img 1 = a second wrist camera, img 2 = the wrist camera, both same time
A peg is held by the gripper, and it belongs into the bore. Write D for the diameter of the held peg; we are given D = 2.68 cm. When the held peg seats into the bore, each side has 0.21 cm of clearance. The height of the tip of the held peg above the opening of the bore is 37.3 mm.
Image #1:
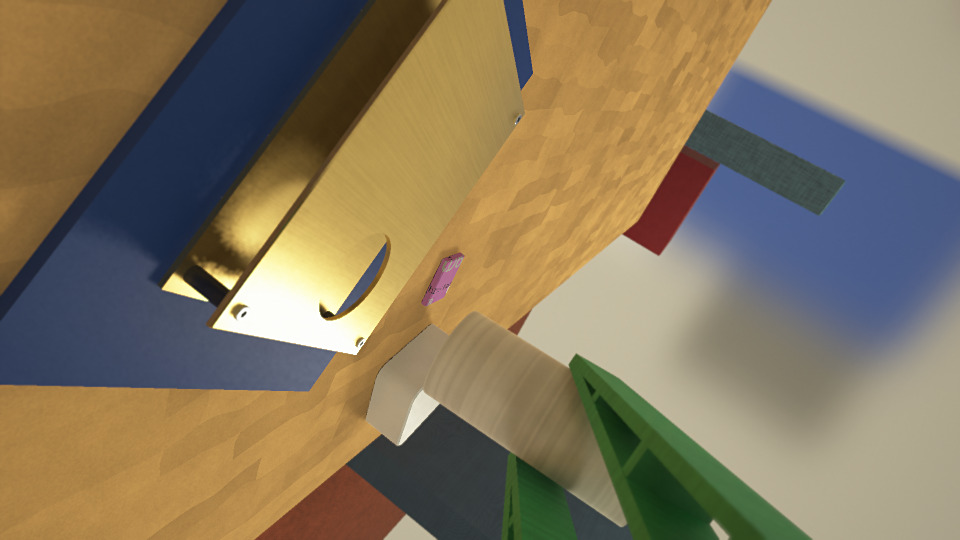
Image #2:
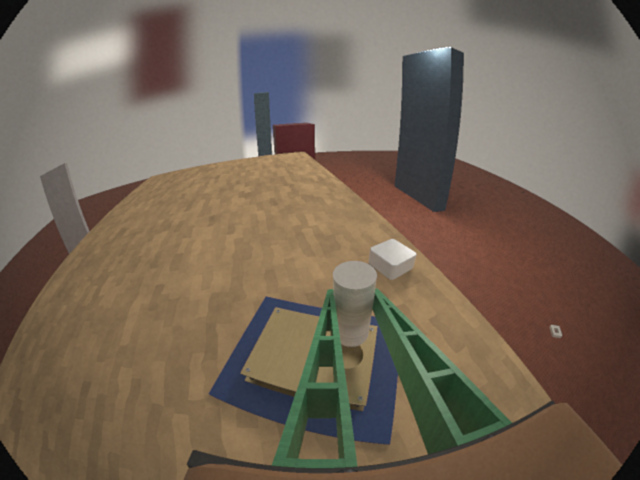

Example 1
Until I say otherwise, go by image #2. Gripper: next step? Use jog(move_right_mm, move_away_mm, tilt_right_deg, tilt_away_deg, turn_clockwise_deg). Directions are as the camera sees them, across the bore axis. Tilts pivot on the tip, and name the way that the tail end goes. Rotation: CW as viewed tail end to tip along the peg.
jog(-1.3, 2.1, 2, 0, 0)
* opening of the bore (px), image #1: [356, 277]
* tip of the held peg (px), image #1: [452, 351]
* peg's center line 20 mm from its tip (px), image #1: [512, 391]
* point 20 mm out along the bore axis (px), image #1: [408, 314]
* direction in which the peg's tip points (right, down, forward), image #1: [-0.83, -0.50, 0.26]
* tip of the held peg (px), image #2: [351, 332]
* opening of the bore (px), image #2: [346, 353]
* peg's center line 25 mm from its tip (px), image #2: [352, 312]
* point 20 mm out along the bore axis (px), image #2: [348, 342]
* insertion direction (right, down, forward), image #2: [0.01, 0.85, 0.53]
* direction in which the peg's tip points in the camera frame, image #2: [0.05, 0.85, 0.52]
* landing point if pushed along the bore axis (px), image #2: [347, 355]
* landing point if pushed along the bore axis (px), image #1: [351, 280]

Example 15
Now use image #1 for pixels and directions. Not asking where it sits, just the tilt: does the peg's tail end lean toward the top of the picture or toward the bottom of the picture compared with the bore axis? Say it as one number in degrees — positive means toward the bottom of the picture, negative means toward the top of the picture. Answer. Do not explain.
-2

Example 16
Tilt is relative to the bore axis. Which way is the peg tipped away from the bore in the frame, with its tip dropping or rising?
dropping
